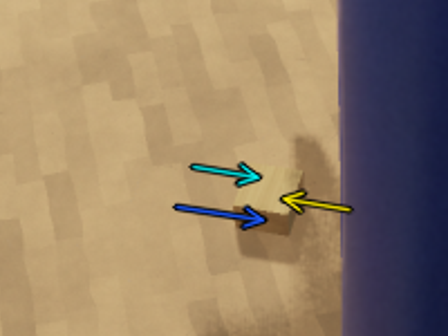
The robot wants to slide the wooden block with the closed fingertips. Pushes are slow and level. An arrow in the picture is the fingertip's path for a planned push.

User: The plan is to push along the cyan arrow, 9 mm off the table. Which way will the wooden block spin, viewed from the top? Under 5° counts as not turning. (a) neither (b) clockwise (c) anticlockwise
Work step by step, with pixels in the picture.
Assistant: The push goes from (193, 166) to (257, 177).
In the picture, it goes mostly right.
The center of mass is at (269, 198).
The push's line passes above the center of mass.
Pushing right, above the center of mass, turns it clockwise.
Answer: b
